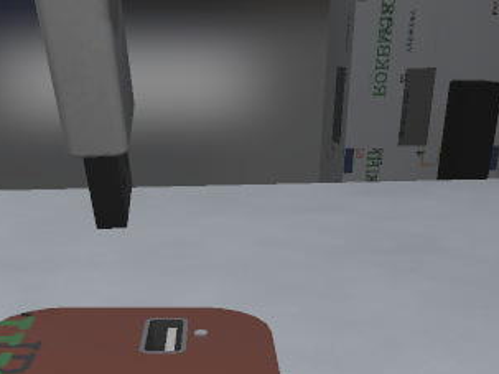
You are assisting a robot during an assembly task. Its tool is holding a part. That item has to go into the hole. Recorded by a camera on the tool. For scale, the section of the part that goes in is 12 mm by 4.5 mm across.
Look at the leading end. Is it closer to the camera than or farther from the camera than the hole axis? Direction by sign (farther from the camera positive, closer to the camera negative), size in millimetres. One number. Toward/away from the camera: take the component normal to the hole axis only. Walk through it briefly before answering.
Leading end at [115, 206], hole at [164, 334]
Gap along the axis ≈ 17.3 mm
Pushed straight in, it lands at [121, 315]
Its miss has a component of 20.9 px farther from the camera
Scale that way ≈ 2.31 px/mm
Offset = 20.9 / 2.31 = 9.0 mm
=> 9.0

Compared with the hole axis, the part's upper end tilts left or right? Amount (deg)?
5 degrees left

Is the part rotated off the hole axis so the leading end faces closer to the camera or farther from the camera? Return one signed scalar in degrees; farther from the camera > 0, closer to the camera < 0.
21

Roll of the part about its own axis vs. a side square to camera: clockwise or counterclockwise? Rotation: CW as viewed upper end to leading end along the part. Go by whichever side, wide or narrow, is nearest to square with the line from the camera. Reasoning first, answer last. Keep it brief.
Across its leading end, its midline runs from [100, 206] to [130, 205]
Square to the camera, that would run from [100, 208] to [130, 204]
So it's rolled about 10° clockwise
=> clockwise

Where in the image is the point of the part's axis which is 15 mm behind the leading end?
[99, 109]

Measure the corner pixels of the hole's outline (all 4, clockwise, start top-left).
[150, 319], [183, 319], [180, 351], [143, 351]

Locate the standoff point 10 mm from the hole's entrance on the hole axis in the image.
[162, 270]

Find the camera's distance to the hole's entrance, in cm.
11.0 cm

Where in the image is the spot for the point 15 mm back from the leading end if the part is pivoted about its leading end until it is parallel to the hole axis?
[108, 98]

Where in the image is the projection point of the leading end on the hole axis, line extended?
[161, 218]
